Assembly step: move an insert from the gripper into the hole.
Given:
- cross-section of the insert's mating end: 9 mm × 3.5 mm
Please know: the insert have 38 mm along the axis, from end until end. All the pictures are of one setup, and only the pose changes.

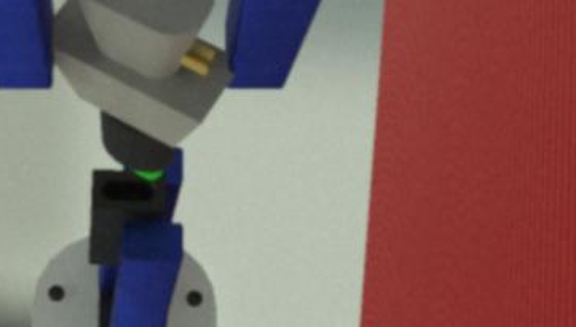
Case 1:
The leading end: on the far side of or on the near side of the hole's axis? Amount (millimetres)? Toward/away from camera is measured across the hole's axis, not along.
near side, 1.5 mm
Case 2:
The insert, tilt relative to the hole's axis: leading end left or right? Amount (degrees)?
right, 4 degrees
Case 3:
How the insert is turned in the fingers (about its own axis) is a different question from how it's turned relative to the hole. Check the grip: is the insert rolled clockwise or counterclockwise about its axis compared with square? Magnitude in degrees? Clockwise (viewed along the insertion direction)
clockwise, 31 degrees

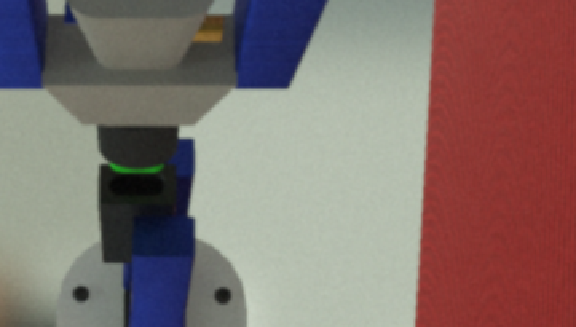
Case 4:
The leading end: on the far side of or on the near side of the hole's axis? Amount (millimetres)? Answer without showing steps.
0.0 mm
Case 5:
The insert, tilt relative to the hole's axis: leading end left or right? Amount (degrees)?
0 degrees
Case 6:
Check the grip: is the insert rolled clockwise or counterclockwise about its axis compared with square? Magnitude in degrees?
0 degrees
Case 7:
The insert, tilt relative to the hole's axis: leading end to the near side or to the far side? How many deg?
0 degrees

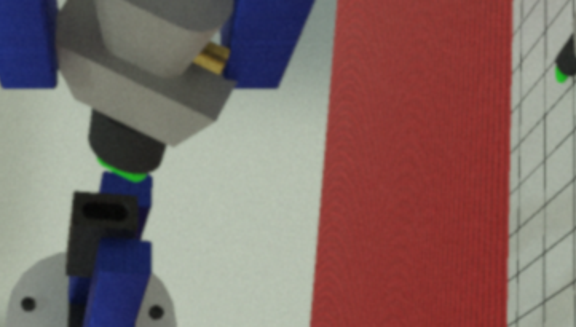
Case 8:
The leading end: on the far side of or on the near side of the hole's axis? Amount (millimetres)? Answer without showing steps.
near side, 8.3 mm
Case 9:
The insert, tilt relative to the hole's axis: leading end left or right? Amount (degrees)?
0 degrees
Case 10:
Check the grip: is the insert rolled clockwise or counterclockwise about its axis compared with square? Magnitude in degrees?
clockwise, 25 degrees
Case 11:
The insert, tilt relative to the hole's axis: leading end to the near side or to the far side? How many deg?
0 degrees

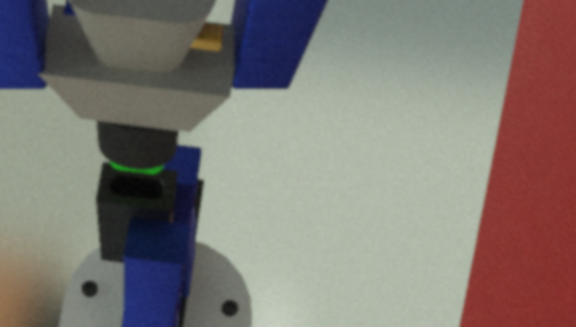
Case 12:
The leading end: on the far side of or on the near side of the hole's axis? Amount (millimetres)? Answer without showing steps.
0.0 mm
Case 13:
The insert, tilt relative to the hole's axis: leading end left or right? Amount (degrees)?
0 degrees
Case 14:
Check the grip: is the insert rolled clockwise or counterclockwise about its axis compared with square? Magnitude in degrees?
clockwise, 8 degrees
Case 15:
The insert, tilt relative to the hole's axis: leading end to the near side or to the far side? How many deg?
0 degrees

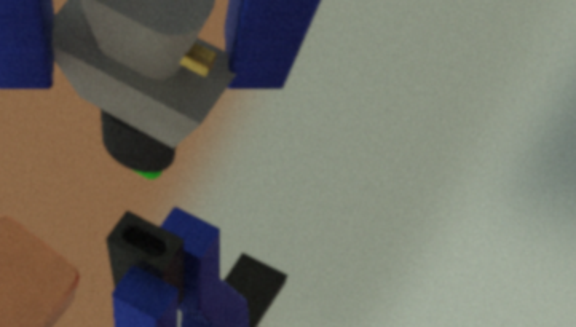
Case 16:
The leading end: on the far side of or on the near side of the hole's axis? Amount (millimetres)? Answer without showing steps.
far side, 0.1 mm
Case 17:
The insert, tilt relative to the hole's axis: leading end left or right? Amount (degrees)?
left, 3 degrees
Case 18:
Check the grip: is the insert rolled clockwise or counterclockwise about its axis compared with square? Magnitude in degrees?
clockwise, 32 degrees
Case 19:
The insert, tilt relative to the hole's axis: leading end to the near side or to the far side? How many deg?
far side, 6 degrees

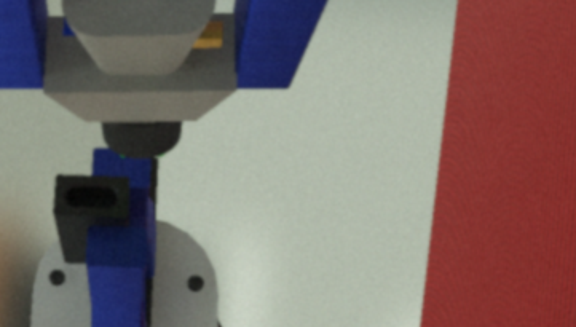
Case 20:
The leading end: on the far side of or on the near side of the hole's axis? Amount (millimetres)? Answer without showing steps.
far side, 2.8 mm
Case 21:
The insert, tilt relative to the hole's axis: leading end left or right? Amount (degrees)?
right, 2 degrees
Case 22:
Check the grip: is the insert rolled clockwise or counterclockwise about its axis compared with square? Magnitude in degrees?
0 degrees
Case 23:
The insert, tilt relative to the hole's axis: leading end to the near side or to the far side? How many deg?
far side, 3 degrees
